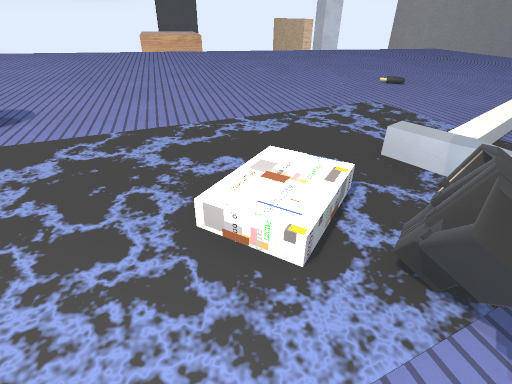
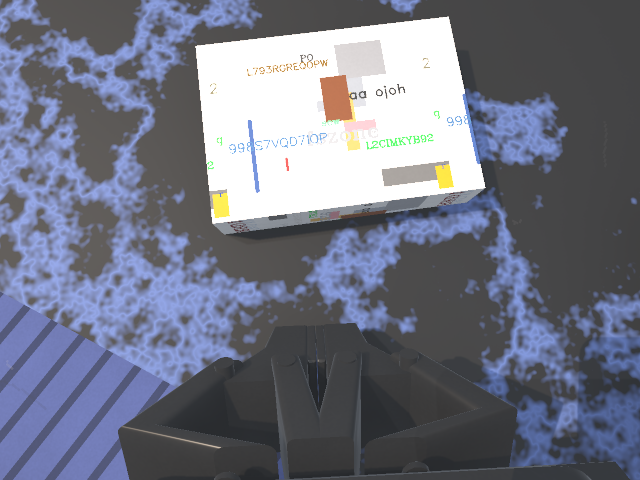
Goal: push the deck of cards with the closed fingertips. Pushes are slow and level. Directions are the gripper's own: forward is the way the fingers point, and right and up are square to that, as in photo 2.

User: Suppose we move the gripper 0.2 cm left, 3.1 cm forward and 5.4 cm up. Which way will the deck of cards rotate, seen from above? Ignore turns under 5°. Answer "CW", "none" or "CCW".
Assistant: CW

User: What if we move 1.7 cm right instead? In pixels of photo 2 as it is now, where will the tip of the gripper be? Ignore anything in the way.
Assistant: [372, 354]
